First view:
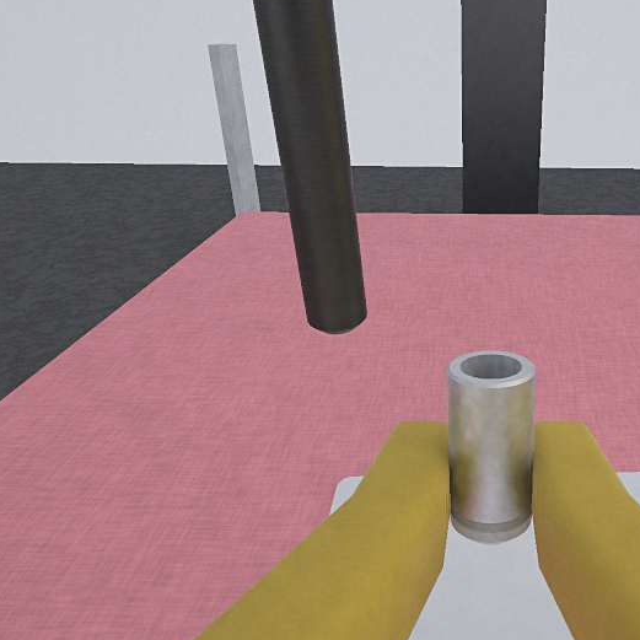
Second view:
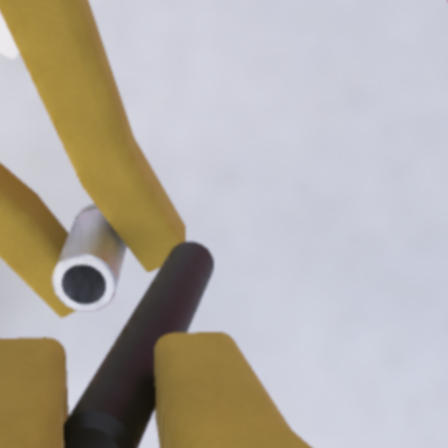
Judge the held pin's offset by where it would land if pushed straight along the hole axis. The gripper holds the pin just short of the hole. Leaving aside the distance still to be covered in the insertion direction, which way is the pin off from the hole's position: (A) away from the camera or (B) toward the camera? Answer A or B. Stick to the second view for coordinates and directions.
B
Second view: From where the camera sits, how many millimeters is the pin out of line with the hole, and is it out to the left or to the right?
16.6 mm, to the right
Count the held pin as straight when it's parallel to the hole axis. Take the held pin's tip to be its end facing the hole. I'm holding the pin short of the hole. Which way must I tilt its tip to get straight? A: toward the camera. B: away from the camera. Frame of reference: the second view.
A
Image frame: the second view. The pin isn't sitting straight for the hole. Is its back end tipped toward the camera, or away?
Toward
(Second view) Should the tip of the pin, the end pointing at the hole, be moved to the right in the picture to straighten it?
No
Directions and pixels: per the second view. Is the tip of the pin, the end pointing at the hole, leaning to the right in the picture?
Yes
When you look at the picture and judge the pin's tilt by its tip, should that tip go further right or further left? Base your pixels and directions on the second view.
The tip should go further left.
